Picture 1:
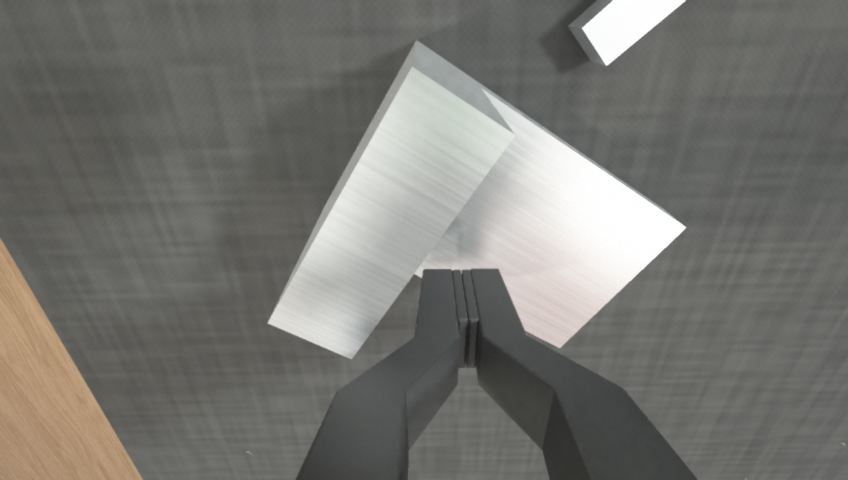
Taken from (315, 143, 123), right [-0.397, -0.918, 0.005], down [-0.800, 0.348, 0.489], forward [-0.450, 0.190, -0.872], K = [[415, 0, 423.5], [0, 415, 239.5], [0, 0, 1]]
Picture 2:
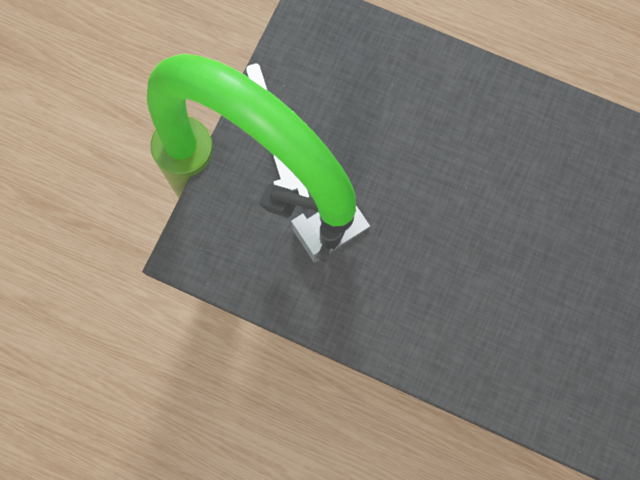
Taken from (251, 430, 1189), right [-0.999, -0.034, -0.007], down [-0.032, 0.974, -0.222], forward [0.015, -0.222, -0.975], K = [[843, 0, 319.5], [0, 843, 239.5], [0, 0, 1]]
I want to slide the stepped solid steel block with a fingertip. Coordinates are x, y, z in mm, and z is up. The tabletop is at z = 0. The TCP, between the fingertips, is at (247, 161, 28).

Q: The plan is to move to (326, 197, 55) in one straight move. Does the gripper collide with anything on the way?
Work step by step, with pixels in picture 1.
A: Path of the gripper's tip: (460, 292) to (76, 90)
Height above the table: 28 mm to 55 mm
After 7 mm, a finger hits the stepped solid steel block at (372, 328).
Answer: Yes.

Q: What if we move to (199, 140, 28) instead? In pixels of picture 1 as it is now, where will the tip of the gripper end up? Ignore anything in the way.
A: (571, 381)

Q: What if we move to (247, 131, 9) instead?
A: (543, 223)

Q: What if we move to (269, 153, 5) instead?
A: (451, 181)

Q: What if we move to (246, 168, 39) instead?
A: (439, 326)
